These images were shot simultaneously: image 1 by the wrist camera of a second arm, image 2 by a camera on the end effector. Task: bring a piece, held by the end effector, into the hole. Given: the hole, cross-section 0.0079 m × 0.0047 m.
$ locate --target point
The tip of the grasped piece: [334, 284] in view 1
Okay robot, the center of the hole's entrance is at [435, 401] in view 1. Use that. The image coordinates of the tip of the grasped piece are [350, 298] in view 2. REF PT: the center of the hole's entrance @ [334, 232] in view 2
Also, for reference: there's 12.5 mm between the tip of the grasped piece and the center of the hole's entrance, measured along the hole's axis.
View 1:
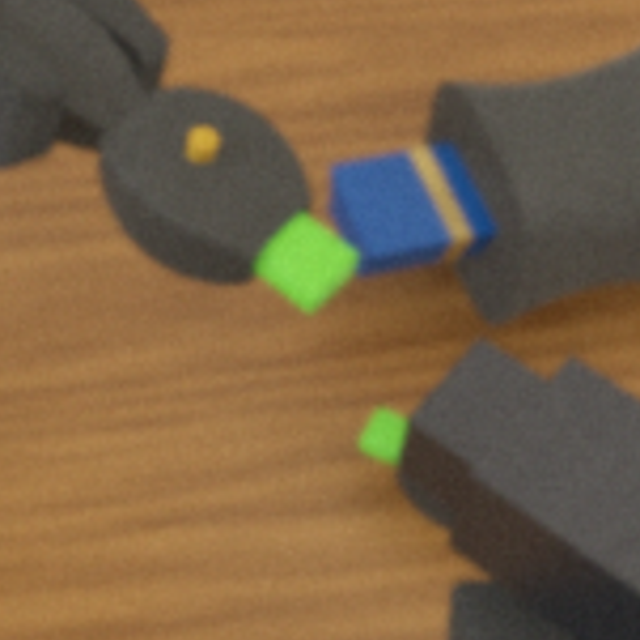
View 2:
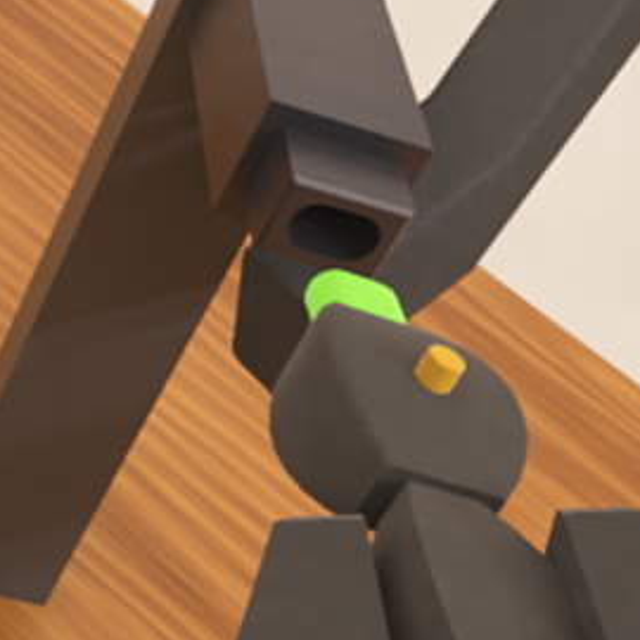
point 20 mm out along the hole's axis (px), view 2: [373, 402]
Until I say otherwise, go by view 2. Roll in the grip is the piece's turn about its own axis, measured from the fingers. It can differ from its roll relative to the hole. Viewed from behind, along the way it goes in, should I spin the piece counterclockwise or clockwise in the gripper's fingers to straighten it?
counterclockwise
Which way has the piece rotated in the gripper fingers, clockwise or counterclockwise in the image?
Clockwise
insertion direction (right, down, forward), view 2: [-0.02, -0.69, 0.72]
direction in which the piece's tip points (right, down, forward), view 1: [0.73, 0.57, -0.37]
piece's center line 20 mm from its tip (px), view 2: [413, 471]
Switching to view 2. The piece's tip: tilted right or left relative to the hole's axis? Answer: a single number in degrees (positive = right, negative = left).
-4
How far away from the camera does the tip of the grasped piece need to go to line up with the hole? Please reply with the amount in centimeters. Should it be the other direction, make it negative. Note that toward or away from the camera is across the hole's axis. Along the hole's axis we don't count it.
0.4
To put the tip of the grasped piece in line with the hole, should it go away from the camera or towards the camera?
away
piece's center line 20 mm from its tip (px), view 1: [161, 152]
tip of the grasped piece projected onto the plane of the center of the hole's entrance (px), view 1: [455, 365]
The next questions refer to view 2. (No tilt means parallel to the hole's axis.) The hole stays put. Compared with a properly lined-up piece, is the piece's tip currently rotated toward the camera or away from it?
The tip is rotated 5° away from the camera.
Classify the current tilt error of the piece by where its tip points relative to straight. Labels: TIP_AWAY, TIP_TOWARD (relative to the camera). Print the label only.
TIP_AWAY
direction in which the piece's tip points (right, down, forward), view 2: [-0.06, -0.61, 0.79]
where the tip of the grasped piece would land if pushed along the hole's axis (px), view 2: [326, 197]
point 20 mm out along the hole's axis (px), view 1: [249, 273]
